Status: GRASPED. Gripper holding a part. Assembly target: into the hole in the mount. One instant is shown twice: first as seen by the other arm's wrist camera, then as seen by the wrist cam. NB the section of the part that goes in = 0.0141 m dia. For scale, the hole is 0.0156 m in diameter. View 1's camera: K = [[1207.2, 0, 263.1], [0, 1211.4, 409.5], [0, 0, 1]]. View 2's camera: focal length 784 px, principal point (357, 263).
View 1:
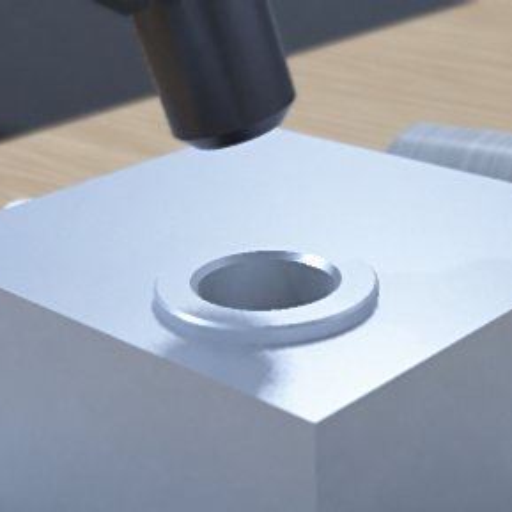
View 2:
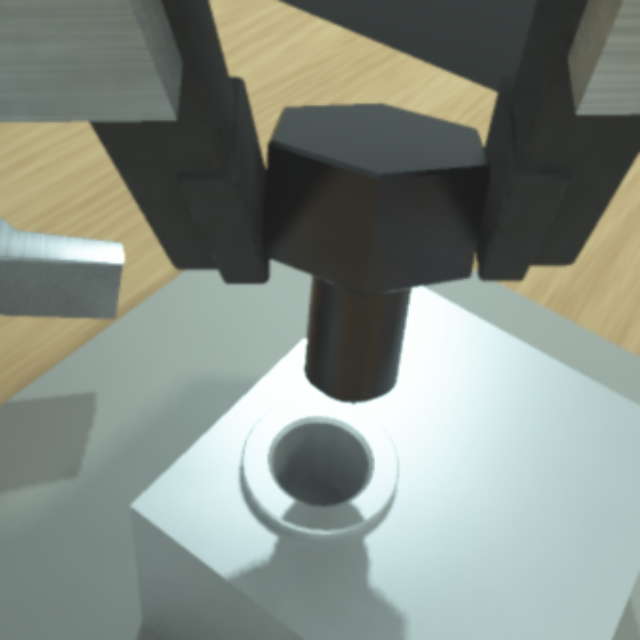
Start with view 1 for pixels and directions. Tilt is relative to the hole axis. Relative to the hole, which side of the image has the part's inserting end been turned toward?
Right
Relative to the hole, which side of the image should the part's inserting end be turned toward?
Left
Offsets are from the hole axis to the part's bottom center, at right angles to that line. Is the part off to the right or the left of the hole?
It's off to the left.
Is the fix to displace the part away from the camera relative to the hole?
No
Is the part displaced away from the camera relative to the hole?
Yes
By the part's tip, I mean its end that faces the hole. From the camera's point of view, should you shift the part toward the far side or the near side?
The near side
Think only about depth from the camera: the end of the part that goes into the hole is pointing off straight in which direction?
Toward the camera
